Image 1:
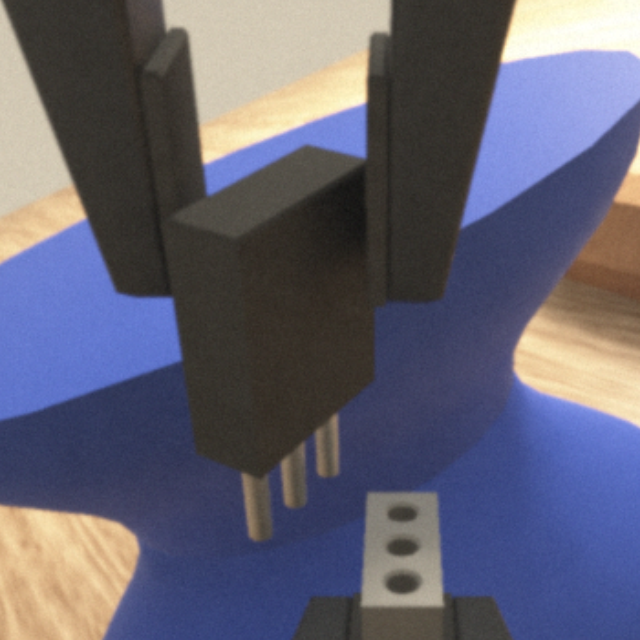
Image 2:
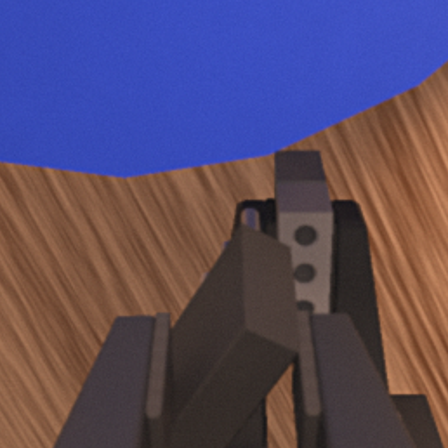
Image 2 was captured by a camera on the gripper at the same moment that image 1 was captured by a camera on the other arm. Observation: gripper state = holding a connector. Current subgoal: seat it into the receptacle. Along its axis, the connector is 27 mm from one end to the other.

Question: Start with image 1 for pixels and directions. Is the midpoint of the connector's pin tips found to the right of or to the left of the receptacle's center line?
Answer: Left

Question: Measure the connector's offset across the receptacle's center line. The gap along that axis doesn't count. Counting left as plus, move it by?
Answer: -8.9 mm

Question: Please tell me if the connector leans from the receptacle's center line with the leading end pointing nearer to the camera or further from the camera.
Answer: Further

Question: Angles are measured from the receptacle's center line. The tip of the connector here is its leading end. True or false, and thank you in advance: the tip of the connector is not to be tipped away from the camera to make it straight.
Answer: True

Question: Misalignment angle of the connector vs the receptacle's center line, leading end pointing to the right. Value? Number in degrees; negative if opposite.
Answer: -1

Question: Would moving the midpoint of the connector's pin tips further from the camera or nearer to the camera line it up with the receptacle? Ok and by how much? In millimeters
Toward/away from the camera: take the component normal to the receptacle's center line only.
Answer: Nearer, 5.0 mm

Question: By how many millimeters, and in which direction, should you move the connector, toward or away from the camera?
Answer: 5.0 mm toward the camera

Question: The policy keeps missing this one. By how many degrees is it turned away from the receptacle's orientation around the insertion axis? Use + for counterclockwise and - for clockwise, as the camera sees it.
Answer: -30°

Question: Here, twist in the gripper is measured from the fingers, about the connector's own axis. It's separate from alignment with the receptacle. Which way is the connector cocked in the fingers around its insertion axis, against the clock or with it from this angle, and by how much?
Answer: With the clock, 30°
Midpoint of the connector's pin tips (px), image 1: [296, 500]
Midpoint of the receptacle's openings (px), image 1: [402, 544]
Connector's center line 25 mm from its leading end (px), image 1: [276, 220]
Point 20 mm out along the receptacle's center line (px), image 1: [402, 318]
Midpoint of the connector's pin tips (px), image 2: [228, 248]
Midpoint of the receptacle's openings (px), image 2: [304, 274]
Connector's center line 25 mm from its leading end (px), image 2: [229, 382]
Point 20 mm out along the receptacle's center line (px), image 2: [315, 361]
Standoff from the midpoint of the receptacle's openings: 1.6 mm
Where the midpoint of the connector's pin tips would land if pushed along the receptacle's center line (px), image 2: [228, 242]
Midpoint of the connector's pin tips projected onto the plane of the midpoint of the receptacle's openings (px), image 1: [297, 516]

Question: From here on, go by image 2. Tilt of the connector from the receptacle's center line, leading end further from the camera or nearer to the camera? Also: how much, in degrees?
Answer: Nearer, 6 deg

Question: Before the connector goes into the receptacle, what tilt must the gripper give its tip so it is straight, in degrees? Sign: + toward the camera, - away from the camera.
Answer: -6°
